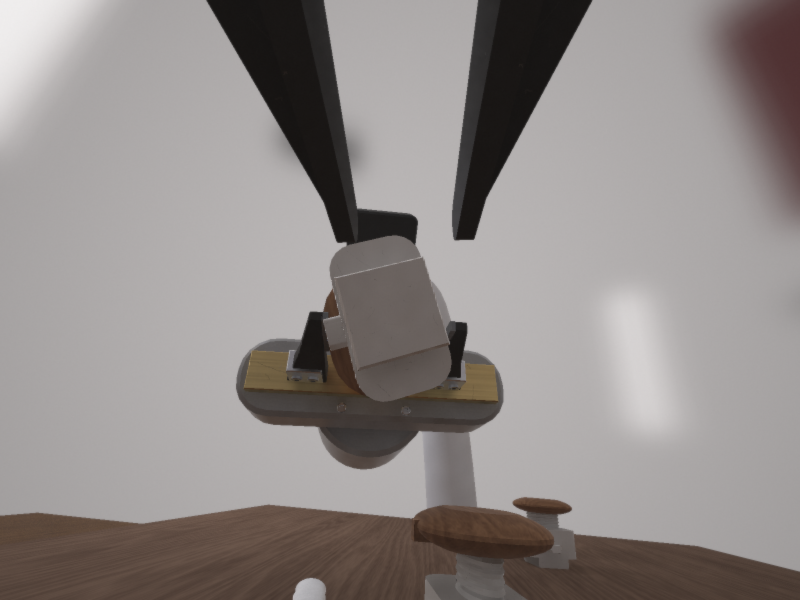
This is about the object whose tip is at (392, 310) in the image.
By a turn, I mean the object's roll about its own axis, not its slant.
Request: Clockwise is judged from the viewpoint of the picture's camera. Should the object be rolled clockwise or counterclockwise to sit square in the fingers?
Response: Clockwise
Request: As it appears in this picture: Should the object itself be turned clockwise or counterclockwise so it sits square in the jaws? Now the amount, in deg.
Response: 19 deg clockwise
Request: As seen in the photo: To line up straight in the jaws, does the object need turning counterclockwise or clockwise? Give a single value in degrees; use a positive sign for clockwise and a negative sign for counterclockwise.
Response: 19
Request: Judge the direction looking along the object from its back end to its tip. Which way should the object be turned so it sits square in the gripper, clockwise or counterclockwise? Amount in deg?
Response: 19 deg counterclockwise
